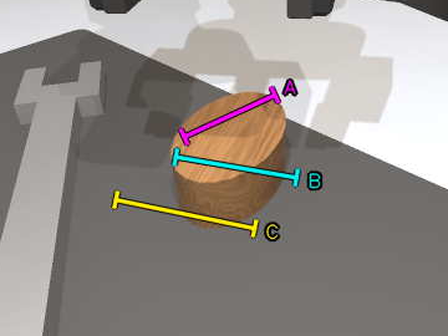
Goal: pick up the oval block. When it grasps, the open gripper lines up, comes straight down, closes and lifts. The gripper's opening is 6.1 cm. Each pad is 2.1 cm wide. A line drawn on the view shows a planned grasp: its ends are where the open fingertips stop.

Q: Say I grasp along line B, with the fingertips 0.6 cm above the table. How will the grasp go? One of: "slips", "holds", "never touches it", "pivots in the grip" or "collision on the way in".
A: holds
